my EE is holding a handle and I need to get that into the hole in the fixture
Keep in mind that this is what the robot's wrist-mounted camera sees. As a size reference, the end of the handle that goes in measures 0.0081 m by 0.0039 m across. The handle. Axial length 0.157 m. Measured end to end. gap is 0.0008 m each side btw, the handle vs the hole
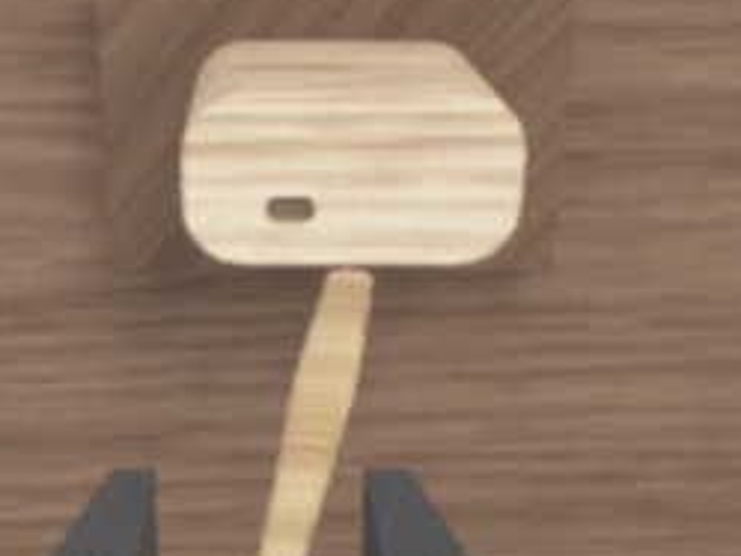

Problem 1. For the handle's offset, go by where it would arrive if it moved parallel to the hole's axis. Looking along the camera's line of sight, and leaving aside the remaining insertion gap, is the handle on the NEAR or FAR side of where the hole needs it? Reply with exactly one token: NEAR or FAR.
FAR

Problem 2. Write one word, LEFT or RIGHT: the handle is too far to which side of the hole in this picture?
RIGHT

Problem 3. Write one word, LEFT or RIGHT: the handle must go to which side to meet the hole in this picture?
LEFT

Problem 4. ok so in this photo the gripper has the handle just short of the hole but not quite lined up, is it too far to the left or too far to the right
too far to the right

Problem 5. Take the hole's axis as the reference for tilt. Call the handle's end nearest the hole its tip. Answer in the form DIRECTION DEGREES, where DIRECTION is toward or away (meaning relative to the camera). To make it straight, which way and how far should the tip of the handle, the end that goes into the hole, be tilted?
toward 7.6

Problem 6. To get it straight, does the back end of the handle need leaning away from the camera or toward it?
Away from the camera

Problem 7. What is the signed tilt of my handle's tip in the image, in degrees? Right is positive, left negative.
6.2°

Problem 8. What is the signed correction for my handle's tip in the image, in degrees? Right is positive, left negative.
-6.2°
